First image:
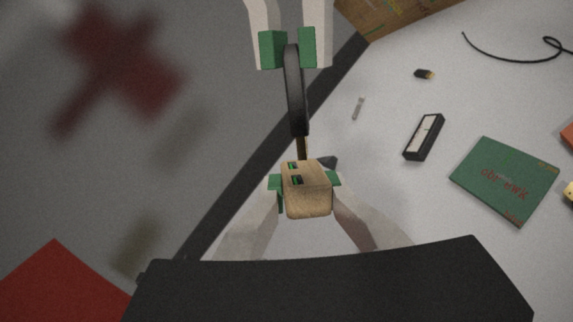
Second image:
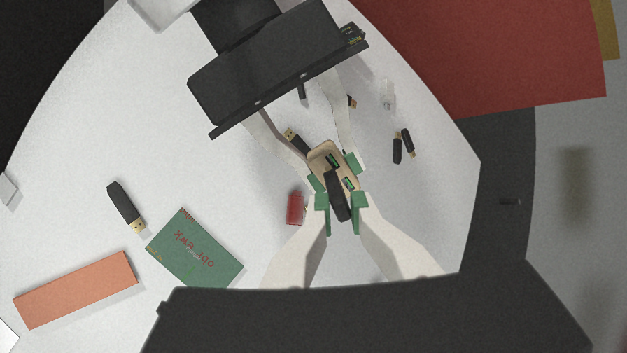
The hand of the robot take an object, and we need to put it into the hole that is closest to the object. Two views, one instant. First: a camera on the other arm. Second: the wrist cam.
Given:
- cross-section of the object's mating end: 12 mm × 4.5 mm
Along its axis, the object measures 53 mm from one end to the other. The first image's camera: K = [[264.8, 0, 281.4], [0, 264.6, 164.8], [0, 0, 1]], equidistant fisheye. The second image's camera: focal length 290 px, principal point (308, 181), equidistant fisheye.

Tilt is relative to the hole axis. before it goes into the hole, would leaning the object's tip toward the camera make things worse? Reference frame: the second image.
no

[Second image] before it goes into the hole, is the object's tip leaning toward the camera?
no

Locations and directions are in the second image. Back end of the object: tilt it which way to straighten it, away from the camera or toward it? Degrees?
Away from the camera, 4°

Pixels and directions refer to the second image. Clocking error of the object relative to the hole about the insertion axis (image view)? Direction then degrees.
CW 11 deg

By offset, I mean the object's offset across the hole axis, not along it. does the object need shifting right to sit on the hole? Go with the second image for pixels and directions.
yes

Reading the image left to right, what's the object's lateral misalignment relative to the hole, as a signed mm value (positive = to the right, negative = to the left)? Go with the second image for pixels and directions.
-3 mm

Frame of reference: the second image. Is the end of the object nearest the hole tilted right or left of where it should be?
left

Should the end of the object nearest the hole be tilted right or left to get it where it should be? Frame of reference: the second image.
right

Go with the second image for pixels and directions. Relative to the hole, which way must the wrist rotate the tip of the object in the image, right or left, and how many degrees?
Right, 2 degrees

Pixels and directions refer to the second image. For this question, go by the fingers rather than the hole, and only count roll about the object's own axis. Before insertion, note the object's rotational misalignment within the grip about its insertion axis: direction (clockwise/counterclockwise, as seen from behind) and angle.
Counterclockwise, 19°

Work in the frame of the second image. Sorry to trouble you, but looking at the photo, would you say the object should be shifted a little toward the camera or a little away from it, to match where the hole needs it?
toward

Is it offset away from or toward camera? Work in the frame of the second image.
Away
